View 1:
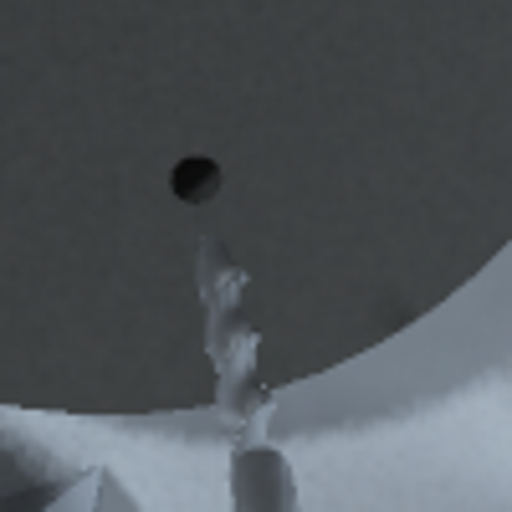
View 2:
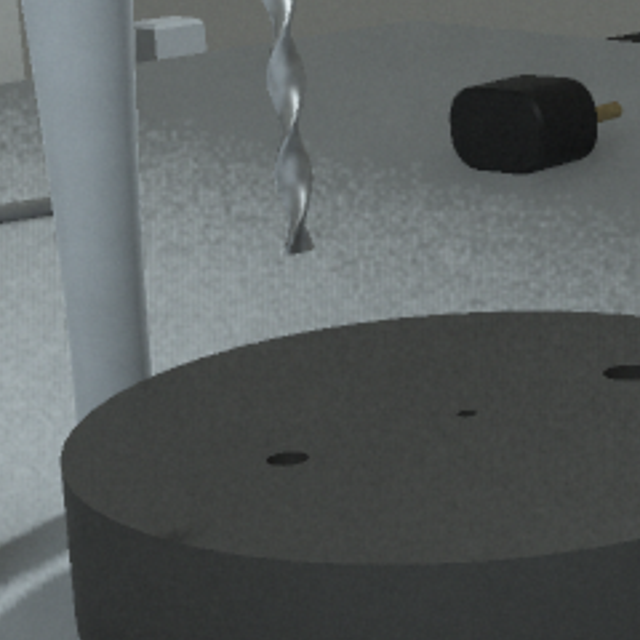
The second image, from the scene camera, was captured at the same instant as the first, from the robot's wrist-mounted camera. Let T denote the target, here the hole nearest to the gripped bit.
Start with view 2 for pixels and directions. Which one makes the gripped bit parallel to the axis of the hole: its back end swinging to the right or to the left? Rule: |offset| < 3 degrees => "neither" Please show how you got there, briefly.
Leading end at (299, 251)
20 mm back along its center line: (286, 88)
If it were straight, that would be at (286, 88)
The difference has a component of 0.0 px to the left
At about 8.38 px/mm, that's 0.0 / 8.38 = 0.0 mm
Its back end leans asin(0.0 / 20) = 0° that way
Answer: neither
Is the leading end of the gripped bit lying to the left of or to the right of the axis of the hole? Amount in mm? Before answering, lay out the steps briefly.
Leading end at (299, 251), hole at (287, 458)
Gap along the axis ≈ 25.8 mm
Pushed straight in, it lands at (314, 455)
Its miss has a component of 27.5 px to the right
Scale that way ≈ 8.15 px/mm
Offset = 27.5 / 8.15 = 3.4 mm
Answer: right, 3.4 mm
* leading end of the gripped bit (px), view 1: (218, 255)
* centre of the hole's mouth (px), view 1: (196, 179)
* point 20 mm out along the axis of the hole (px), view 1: (211, 262)
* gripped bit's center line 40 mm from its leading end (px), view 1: (261, 483)
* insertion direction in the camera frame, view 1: [0.03, -0.48, 0.88]
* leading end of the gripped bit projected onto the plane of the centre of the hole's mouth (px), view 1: (197, 148)
